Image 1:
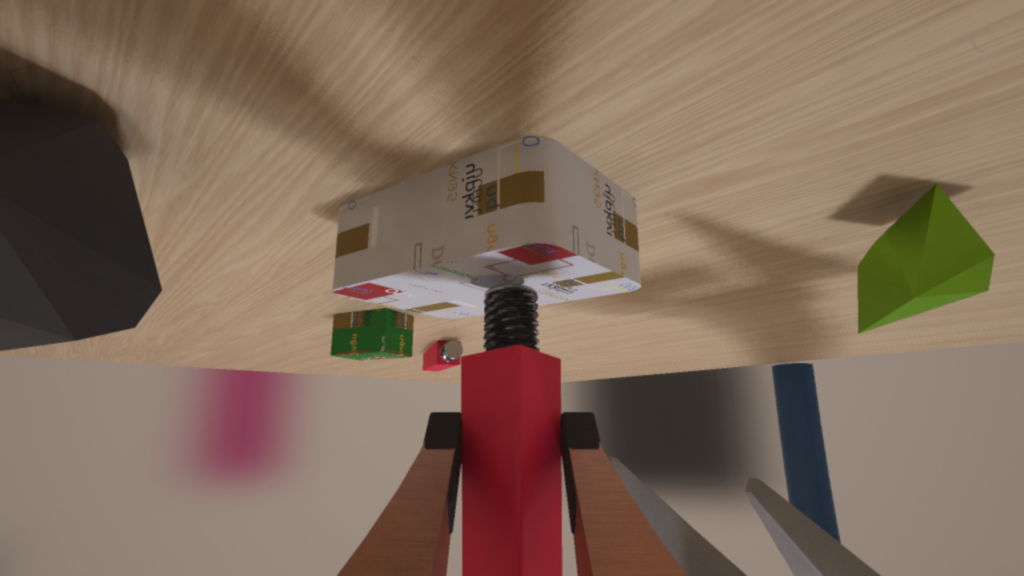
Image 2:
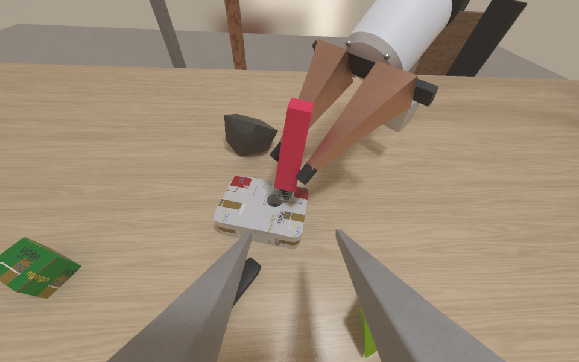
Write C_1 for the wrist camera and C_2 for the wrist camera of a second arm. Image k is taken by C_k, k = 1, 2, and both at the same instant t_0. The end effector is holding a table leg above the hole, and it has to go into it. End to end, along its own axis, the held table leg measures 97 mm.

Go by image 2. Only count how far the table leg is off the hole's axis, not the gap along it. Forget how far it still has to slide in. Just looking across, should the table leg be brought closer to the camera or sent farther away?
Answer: closer

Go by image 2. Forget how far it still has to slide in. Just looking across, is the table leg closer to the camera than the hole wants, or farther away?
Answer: farther away

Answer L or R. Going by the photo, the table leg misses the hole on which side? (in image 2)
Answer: R

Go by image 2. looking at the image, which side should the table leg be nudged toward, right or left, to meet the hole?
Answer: left

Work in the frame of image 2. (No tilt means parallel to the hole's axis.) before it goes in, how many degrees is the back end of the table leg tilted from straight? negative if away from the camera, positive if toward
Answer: -4.4°

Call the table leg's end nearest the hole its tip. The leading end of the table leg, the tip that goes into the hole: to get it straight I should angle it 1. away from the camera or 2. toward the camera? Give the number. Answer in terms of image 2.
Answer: 1

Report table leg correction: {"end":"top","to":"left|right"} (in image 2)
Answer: {"end":"top","to":"left"}

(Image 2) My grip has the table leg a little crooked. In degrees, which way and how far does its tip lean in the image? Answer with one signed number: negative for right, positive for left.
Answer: 5.6°

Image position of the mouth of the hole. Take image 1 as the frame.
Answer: (497, 281)

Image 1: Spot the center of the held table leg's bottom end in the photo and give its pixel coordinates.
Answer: (511, 293)

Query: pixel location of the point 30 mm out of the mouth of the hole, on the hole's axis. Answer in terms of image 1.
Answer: (496, 380)

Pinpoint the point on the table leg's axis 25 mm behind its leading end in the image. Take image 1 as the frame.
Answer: (511, 379)

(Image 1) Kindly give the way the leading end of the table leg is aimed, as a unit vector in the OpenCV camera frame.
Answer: [-0.01, -0.93, 0.36]

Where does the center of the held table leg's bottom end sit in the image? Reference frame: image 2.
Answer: (283, 195)

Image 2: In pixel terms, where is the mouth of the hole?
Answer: (274, 200)

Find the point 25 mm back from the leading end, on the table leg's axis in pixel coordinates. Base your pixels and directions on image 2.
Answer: (287, 178)

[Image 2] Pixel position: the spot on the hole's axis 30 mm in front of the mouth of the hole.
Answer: (274, 182)

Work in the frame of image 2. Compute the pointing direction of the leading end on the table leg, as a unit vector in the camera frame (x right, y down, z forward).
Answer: [-0.14, 0.69, 0.71]

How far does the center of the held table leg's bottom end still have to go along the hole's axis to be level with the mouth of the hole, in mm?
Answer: 5.7 mm

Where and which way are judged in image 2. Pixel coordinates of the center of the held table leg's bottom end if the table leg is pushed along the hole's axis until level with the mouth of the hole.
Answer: (283, 198)

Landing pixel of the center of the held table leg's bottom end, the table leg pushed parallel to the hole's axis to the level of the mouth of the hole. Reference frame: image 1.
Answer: (511, 274)

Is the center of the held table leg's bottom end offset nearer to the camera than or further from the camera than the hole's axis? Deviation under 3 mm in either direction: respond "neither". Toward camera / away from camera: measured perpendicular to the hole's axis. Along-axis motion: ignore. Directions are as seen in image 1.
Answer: Nearer

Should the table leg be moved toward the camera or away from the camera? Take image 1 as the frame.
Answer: away from the camera
